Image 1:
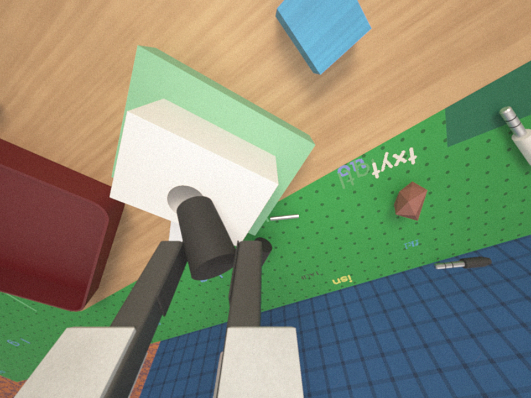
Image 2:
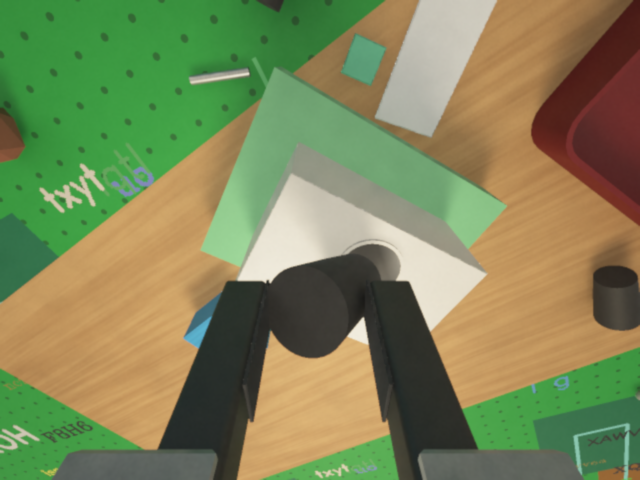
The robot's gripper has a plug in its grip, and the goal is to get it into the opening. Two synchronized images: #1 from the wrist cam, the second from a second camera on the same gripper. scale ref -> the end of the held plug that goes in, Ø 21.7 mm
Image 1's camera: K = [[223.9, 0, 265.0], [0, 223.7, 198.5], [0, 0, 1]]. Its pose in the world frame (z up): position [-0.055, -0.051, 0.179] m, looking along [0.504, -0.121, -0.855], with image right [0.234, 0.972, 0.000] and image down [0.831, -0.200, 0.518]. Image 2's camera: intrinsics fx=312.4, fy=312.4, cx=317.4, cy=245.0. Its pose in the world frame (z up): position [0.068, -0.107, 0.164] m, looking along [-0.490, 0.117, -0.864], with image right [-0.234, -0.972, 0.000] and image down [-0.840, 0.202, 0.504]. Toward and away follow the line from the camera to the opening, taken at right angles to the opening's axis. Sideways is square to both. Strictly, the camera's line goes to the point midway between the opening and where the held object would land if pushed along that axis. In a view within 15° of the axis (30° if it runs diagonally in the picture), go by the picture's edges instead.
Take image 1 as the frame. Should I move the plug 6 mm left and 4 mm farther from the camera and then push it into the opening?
Not yet. Swing the plug's back end 34° left and 6° closer to the camera, pivoting on its tip. Then make that move, and push it straight in.

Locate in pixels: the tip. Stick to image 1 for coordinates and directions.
(195, 208)

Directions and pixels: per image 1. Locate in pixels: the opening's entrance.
(186, 202)

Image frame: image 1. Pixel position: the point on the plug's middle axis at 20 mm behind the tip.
(206, 238)

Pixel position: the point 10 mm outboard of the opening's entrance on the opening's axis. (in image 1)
(181, 212)

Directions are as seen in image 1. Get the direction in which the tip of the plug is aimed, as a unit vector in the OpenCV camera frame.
[-0.43, -0.74, 0.52]

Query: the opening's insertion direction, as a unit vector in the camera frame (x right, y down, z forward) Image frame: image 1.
[0.00, -0.52, 0.86]

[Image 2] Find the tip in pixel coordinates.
(353, 281)

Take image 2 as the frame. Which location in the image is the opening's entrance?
(370, 269)

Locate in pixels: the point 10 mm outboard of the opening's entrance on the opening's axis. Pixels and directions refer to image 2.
(374, 286)

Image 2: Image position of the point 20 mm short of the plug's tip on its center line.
(330, 295)

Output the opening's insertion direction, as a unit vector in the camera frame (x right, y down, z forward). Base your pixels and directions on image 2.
[0.00, -0.50, 0.86]

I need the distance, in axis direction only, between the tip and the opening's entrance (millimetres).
7

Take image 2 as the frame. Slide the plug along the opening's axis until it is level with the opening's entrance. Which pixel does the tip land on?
(351, 270)

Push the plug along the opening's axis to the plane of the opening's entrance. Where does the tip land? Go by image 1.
(198, 201)

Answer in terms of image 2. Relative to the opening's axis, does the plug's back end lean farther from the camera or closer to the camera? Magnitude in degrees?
29° closer

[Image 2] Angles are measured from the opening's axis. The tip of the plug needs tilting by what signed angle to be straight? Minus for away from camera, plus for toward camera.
+29°
